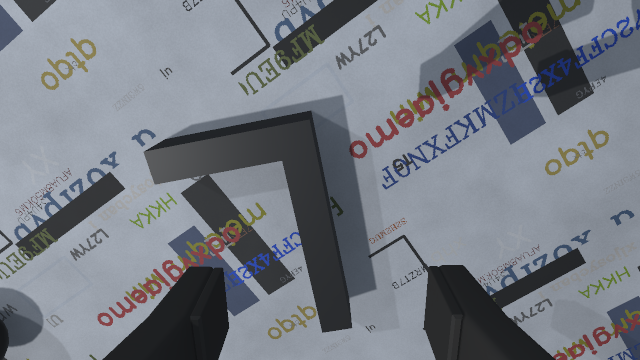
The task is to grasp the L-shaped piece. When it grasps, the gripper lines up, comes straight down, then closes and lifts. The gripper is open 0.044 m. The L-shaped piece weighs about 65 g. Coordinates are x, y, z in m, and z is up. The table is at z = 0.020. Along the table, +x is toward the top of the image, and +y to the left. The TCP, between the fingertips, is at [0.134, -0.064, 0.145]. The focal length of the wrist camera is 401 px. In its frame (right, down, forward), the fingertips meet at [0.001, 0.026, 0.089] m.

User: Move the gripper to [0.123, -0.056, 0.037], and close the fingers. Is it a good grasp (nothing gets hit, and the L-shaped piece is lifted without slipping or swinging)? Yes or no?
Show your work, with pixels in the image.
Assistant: Open fingertips: [261, 185] and [352, 184]
Their height above the table: 0.017 m
Way in: clear.
The fingers overlap it by 0.009 m from their tips.
Width at the pads: 0.018 m
Once gripped, the pads press on it head-on.
Weight: about 65 g
Center of mass: [284, 199], 0.015 m horizontally from the middle of where it's gripped
The pads can hold that.
Answer: Yes

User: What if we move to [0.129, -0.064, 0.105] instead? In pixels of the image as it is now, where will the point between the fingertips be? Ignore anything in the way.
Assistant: [325, 236]
